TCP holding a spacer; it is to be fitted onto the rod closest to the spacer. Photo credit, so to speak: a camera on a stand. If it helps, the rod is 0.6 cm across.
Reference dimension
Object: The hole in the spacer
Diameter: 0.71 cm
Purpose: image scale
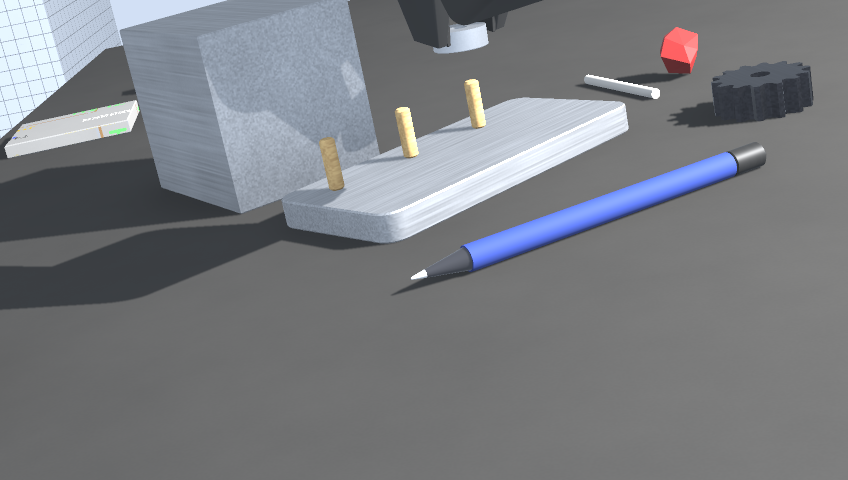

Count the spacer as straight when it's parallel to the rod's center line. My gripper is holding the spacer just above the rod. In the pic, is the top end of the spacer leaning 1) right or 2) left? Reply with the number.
1
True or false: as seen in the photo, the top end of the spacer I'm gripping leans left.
False
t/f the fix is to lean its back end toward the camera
true
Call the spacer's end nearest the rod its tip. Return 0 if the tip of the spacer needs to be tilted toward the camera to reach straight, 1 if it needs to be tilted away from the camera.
1
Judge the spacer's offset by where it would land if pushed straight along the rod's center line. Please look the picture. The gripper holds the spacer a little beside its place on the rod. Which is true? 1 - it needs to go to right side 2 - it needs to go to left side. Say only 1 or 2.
1
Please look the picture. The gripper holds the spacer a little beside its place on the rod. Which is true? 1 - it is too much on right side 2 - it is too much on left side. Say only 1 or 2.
2
